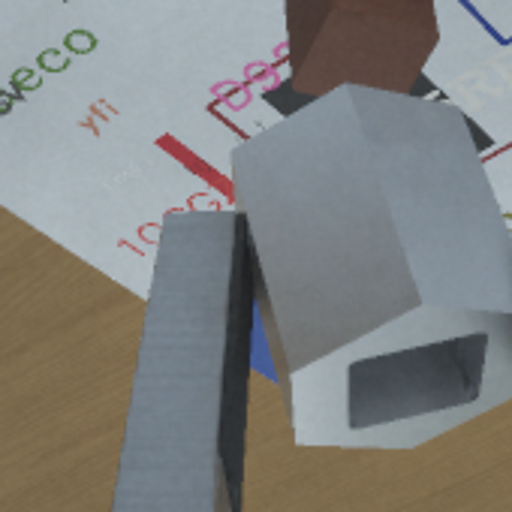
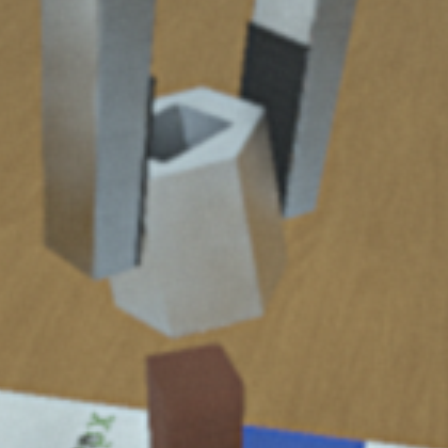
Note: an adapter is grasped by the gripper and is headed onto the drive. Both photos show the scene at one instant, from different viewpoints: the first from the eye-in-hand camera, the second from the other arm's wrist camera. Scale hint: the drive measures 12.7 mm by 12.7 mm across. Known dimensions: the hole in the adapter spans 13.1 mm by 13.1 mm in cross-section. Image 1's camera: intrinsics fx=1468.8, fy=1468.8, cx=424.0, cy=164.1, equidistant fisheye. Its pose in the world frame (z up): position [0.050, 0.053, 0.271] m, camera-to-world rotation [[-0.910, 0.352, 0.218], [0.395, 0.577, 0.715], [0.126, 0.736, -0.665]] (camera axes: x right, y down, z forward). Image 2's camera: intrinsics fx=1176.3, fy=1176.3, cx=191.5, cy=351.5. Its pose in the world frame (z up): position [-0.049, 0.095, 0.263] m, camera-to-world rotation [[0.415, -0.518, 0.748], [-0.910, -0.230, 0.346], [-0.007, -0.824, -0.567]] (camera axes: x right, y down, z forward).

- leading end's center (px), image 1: (344, 167)
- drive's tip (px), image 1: (365, 62)
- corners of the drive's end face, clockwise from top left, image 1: (332, 6), (443, 34), (395, 113), (289, 89)
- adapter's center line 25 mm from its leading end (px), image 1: (413, 373)
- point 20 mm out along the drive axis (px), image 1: (385, 202)
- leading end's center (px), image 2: (203, 285)
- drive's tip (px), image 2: (194, 371)
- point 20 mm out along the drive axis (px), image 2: (193, 259)
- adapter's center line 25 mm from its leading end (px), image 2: (172, 138)
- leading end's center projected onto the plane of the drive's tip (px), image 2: (203, 358)
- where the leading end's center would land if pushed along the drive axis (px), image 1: (333, 76)

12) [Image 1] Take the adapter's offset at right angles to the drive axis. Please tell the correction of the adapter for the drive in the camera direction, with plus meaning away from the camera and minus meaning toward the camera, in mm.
-1.5 mm

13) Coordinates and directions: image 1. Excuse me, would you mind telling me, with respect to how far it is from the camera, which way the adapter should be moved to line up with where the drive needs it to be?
Nearer the camera

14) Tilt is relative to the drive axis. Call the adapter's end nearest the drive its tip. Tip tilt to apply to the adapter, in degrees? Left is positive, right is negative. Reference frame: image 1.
-9°

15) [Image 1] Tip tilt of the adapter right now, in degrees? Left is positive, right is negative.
+9°

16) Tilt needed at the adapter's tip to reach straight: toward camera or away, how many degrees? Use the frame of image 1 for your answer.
Away, 5°

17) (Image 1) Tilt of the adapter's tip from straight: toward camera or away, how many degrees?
Toward, 5°

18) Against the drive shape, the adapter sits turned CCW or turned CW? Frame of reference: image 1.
CCW

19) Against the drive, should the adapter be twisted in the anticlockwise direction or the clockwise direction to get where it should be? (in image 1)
clockwise

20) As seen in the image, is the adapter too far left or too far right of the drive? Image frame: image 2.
Too far right

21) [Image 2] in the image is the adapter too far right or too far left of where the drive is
too far right

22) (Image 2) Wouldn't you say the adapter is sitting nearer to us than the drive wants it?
No
